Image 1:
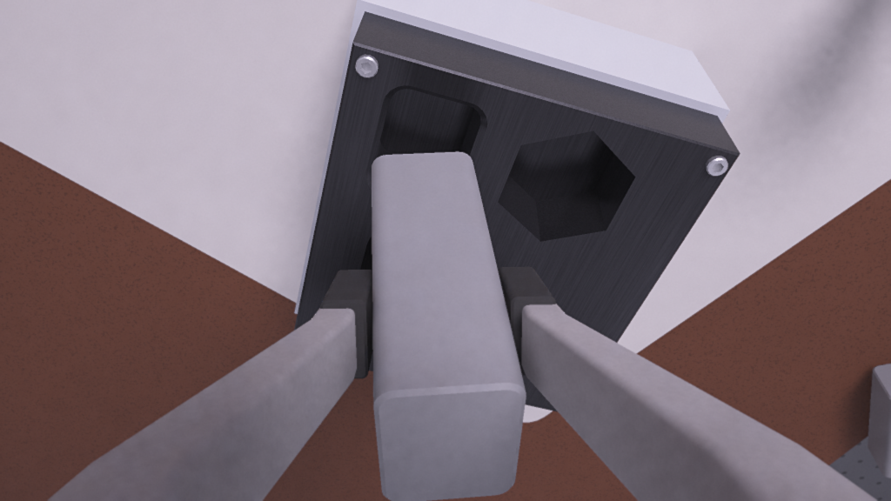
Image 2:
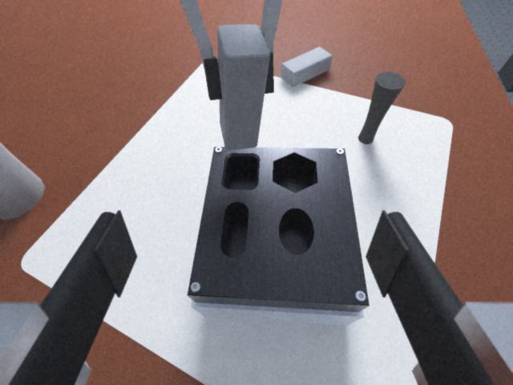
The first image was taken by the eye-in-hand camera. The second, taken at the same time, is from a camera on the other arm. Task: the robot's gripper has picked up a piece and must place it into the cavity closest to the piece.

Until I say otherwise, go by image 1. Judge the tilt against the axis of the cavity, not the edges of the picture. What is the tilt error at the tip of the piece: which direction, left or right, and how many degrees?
Left, 7.5°

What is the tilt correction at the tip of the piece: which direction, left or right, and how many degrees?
Right, 7.5°

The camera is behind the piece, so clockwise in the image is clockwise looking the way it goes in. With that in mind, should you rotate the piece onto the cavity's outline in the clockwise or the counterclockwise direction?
Rotate it in the clockwise direction.

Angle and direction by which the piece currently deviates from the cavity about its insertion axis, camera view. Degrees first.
15.6° counterclockwise

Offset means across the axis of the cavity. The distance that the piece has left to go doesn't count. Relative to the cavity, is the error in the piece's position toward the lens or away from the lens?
Toward the lens

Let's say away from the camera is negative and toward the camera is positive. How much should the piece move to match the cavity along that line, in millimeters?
-6.6 mm

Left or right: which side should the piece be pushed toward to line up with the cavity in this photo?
left
